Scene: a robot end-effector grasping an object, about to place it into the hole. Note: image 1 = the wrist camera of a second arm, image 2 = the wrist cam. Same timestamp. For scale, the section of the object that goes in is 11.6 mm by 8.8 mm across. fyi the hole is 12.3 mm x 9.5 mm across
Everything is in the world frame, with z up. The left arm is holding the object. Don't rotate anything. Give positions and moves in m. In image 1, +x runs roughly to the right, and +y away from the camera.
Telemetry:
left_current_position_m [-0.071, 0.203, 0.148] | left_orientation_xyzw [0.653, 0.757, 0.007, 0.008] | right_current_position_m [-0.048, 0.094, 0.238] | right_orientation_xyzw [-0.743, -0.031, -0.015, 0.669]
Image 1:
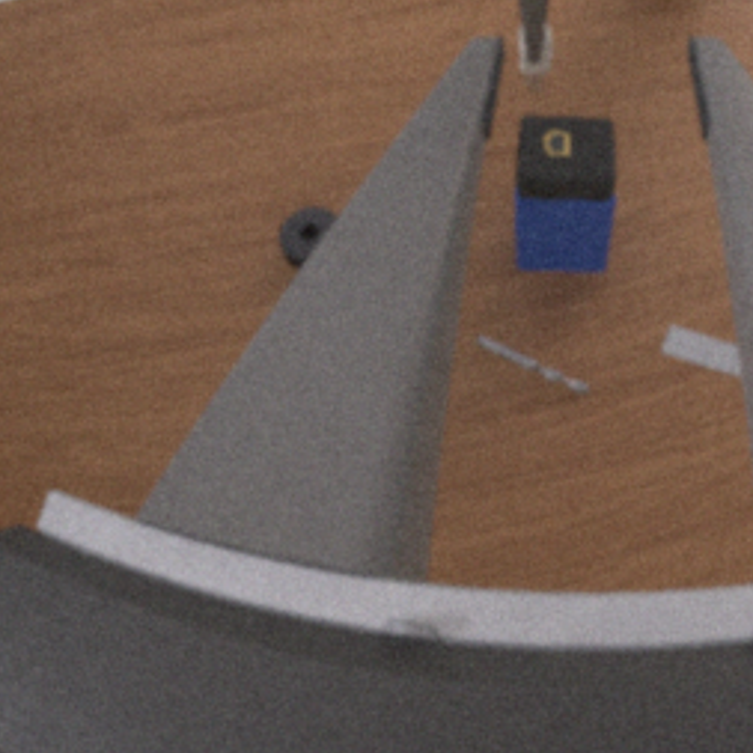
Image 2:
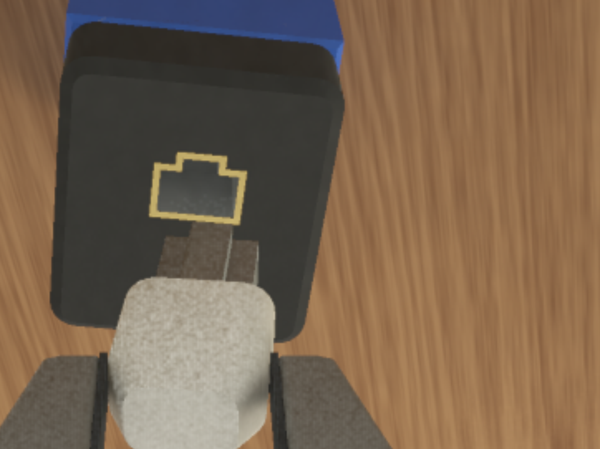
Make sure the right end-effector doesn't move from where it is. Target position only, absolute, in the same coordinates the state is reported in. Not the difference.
[-0.048, 0.094, 0.238]
